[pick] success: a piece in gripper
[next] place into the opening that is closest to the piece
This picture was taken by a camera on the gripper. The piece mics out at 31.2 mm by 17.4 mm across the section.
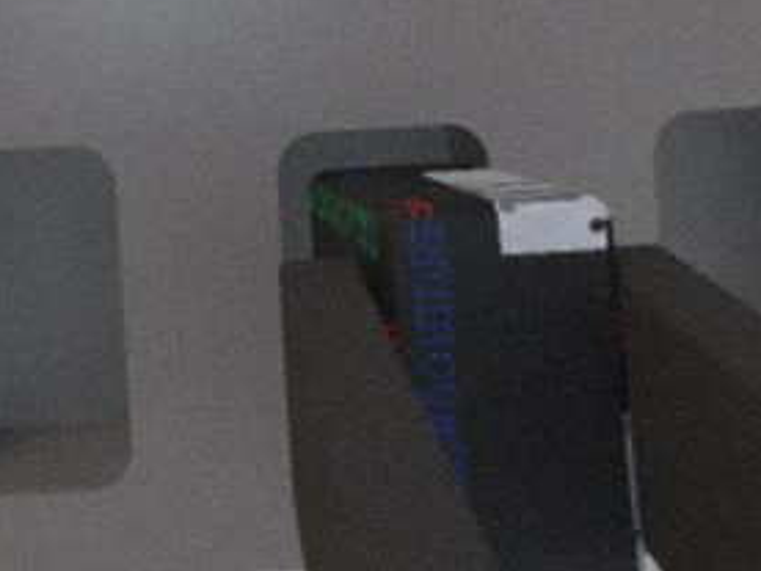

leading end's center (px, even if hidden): (405, 323)
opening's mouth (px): (391, 301)
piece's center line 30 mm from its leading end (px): (484, 393)
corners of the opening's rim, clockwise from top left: (274, 134), (487, 121), (510, 470), (296, 481)
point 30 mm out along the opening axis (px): (457, 400)
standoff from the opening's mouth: 3.2 mm
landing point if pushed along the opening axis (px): (399, 314)
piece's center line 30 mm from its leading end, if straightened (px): (476, 430)
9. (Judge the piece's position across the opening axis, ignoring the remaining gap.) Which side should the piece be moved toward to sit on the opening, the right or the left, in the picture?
left
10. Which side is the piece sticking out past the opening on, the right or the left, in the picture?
right
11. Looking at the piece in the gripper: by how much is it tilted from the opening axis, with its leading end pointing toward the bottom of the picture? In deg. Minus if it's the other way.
5
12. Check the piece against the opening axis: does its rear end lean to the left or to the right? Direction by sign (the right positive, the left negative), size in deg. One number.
1
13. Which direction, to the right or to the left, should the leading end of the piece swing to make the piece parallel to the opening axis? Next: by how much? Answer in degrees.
right, 1°
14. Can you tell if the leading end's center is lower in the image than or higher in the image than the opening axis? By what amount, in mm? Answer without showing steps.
lower, 1.3 mm
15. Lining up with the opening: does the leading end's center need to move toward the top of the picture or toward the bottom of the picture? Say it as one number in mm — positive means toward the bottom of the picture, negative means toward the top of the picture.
-1.3
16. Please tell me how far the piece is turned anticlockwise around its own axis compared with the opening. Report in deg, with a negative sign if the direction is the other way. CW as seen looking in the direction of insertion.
0
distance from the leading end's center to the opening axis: 1.5 mm
